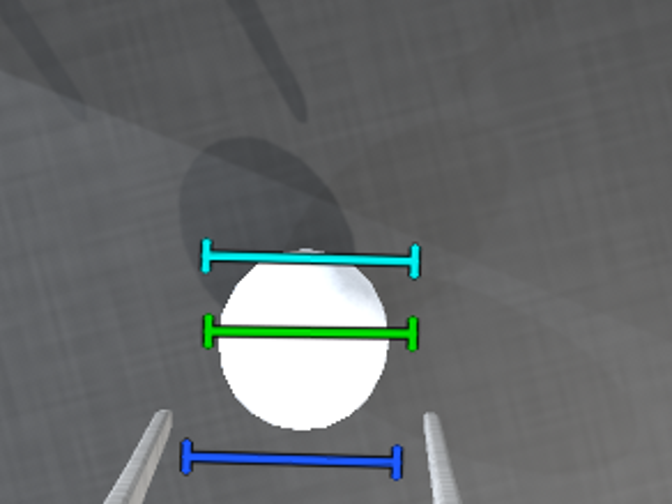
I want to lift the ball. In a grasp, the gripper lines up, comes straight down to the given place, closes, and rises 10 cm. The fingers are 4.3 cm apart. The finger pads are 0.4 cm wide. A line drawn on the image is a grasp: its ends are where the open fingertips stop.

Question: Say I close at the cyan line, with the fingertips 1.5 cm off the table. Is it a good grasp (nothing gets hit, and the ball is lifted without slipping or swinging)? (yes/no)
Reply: no
